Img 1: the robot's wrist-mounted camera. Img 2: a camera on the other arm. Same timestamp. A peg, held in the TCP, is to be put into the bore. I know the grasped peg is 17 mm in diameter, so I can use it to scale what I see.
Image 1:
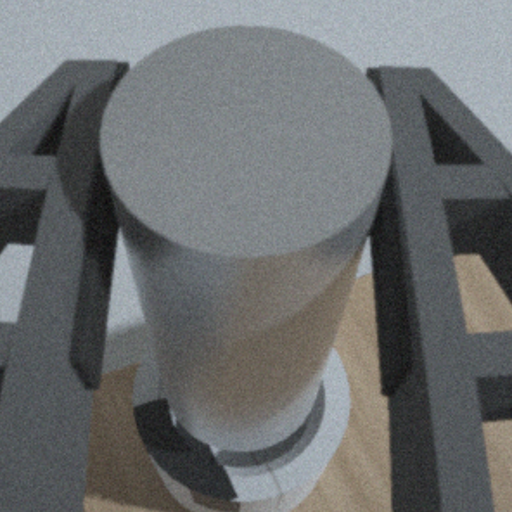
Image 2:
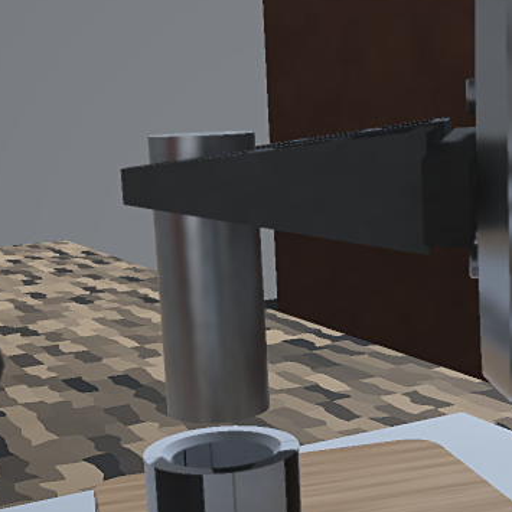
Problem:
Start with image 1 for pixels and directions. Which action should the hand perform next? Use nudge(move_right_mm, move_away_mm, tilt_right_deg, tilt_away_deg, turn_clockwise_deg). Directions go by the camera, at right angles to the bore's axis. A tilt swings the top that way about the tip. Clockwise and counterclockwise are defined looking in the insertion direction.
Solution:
nudge(0.1, 0.0, 0, 0, 0)
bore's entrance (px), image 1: (241, 396)
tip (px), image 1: (241, 378)
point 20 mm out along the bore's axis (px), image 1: (243, 337)
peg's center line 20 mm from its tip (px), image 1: (242, 307)
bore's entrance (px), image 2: (221, 448)
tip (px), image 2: (219, 408)
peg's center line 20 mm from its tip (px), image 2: (211, 290)
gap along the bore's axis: 7.0 mm
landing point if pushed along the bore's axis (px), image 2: (221, 448)
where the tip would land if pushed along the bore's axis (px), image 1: (240, 396)
